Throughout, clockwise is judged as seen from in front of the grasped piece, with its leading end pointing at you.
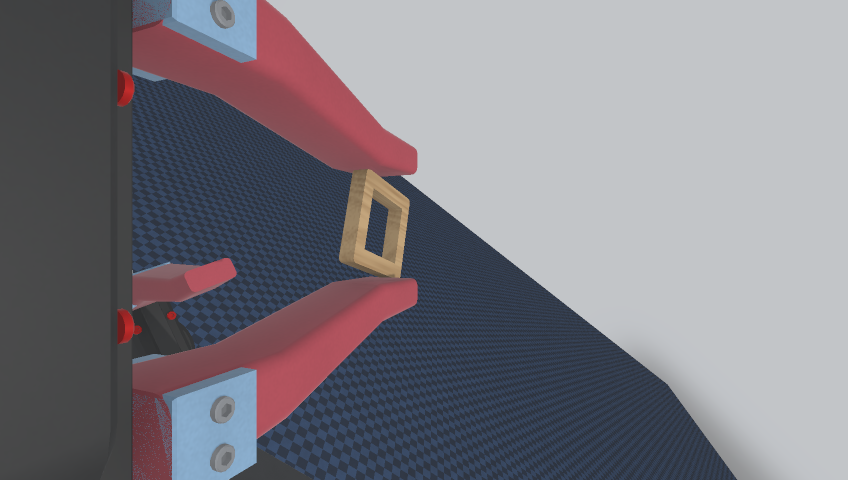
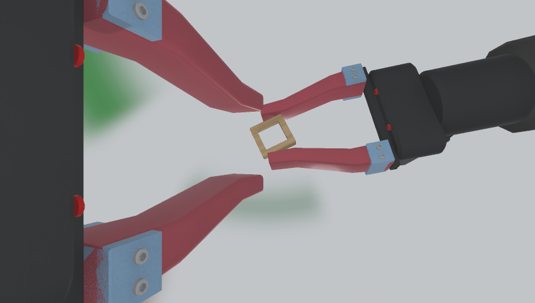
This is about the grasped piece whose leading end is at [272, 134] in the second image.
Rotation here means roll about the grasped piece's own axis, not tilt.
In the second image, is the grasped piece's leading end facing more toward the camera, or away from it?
Toward

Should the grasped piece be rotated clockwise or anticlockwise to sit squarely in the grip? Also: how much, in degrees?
Clockwise, 15°
